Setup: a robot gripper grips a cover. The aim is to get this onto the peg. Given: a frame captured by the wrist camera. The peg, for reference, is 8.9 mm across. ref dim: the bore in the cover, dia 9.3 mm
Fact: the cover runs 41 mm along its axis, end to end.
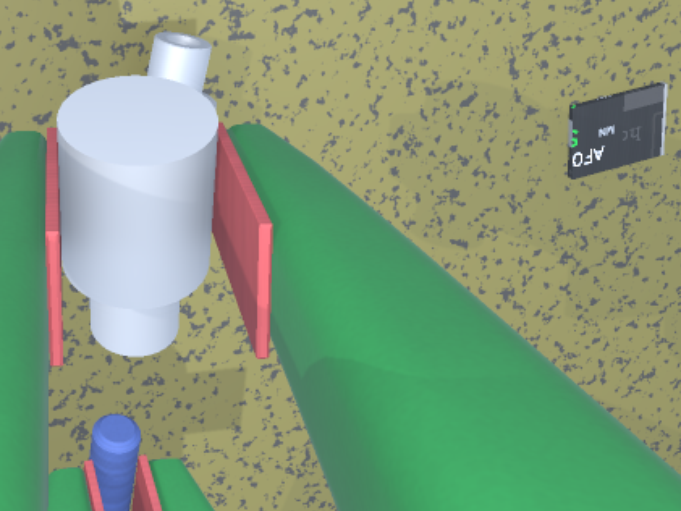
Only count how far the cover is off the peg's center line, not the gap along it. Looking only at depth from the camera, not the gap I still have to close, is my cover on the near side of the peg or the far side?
It's on the near side.
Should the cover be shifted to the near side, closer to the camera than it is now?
No
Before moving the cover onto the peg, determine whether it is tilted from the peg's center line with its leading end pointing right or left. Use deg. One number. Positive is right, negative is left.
+5.1
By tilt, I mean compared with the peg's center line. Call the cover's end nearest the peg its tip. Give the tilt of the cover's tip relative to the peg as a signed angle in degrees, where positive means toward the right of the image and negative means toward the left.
+5.1°
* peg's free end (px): (117, 428)
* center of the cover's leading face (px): (134, 325)
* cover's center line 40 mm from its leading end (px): (137, 125)
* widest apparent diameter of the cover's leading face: 88 px
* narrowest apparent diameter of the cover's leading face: 63 px
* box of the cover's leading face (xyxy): [90, 294, 178, 357]
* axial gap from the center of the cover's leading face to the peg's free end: 29.1 mm
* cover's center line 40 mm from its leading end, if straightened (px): (161, 126)
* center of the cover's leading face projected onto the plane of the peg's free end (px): (118, 441)
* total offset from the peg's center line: 2.9 mm
